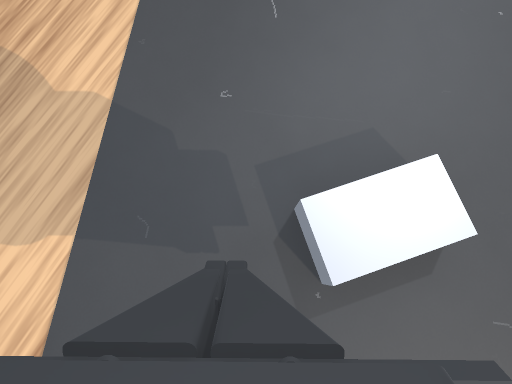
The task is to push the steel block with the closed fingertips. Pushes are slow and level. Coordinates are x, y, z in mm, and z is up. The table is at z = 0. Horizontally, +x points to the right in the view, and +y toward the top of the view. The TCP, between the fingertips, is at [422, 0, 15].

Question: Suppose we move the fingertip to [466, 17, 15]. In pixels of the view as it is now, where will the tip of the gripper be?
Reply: [340, 227]

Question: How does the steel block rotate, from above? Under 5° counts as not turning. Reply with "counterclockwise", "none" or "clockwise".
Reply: none

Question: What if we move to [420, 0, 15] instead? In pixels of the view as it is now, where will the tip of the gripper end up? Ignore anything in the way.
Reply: [222, 272]
